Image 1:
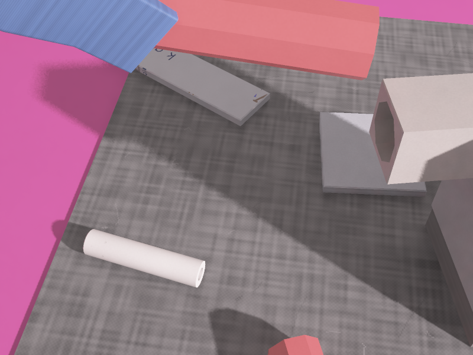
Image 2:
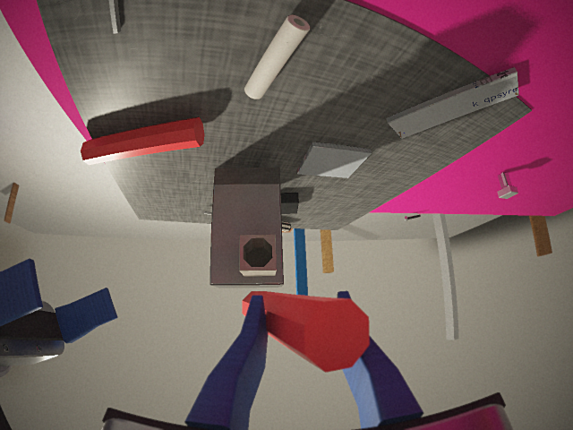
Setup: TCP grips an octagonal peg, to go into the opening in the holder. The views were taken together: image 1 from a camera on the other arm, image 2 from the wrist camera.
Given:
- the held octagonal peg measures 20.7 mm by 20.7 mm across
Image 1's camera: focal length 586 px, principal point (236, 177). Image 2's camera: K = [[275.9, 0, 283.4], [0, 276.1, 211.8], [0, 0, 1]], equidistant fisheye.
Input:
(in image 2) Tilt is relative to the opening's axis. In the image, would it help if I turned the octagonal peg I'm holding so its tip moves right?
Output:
Yes
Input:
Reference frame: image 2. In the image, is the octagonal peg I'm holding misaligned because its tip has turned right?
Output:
No
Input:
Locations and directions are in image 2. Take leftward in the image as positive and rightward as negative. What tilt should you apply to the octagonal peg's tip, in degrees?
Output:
-14°
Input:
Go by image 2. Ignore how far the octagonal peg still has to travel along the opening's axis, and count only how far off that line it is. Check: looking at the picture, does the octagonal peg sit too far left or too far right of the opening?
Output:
Too far right
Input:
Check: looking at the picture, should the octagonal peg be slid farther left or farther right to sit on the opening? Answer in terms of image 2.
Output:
Farther left
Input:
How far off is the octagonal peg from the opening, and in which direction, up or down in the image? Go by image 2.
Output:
38 mm down
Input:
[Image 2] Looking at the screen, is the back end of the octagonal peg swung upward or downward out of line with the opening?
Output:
downward
